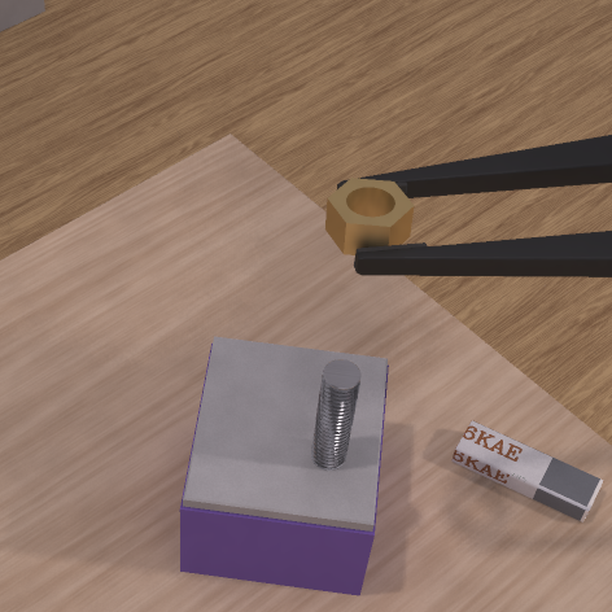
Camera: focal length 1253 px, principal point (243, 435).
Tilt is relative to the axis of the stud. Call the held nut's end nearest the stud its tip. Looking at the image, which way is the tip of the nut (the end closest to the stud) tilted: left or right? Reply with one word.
right
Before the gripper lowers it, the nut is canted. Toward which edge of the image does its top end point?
Left
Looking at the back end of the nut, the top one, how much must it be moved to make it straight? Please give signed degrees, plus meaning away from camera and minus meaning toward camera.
-7°
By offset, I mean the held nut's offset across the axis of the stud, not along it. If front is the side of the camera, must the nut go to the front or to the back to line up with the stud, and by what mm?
To the back, 3.3 mm.
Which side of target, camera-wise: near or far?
Near.
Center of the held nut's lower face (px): (367, 233)
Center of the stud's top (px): (342, 373)
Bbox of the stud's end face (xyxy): [324, 359, 360, 387]
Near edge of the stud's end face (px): (339, 387)
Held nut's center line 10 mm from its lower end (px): (369, 210)
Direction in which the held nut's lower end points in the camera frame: [-0.01, 0.68, 0.73]
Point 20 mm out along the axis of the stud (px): (347, 341)
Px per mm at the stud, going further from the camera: 1.9
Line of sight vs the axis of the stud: 39°
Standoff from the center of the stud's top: 82.8 mm
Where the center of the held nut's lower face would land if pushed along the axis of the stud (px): (342, 379)
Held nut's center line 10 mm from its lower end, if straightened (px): (370, 212)
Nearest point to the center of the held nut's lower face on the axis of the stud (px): (366, 226)
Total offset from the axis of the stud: 3.3 mm
